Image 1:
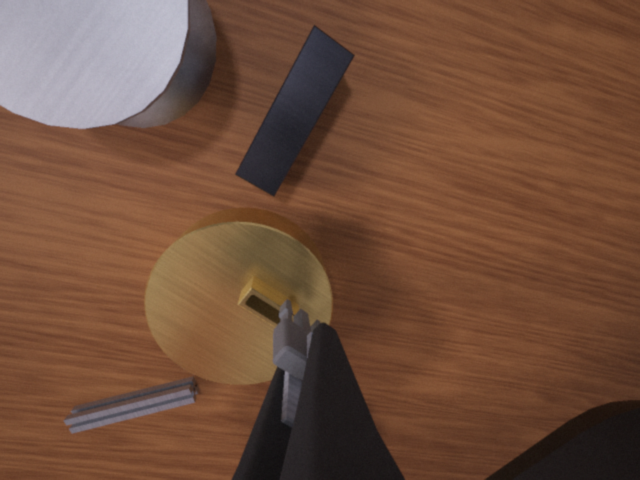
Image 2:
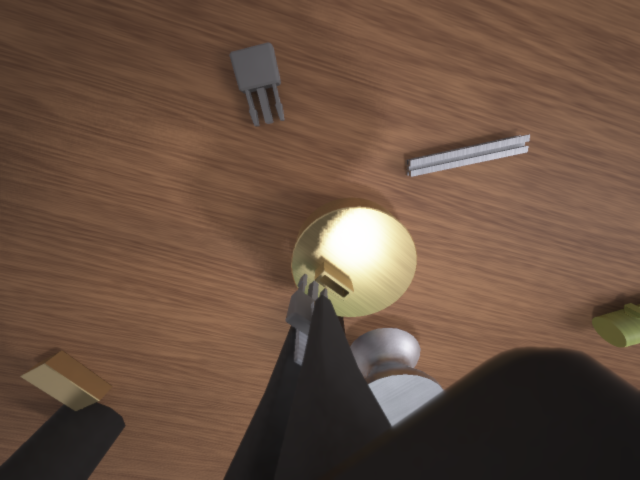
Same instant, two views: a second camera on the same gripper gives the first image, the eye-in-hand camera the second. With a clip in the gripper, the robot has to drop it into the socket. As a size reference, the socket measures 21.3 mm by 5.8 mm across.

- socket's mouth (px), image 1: (269, 311)
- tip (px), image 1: (300, 314)
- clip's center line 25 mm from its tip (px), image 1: (305, 350)
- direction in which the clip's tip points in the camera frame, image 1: [-0.13, -0.29, 0.95]
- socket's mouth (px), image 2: (334, 286)
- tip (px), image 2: (313, 283)
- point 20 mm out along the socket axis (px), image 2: (336, 308)
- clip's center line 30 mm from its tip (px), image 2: (310, 319)
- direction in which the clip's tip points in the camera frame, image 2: [0.04, -0.41, 0.91]
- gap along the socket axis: 0.3 mm
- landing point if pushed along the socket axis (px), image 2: (313, 283)
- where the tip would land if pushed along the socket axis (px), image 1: (300, 314)
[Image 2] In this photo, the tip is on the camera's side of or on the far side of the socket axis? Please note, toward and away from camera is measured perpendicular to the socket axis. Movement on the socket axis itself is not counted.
camera's side
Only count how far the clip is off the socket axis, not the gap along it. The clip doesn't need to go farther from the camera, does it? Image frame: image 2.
Yes, it does.
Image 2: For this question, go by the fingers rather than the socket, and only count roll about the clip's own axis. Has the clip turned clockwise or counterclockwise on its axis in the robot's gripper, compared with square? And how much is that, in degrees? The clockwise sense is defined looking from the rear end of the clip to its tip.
0°
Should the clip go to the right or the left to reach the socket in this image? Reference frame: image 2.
The right
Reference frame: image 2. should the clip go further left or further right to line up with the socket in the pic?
further right
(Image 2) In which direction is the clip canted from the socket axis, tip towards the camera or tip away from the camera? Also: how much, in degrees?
towards, 2°
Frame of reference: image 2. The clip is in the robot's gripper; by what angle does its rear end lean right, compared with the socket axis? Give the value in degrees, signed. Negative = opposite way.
-1
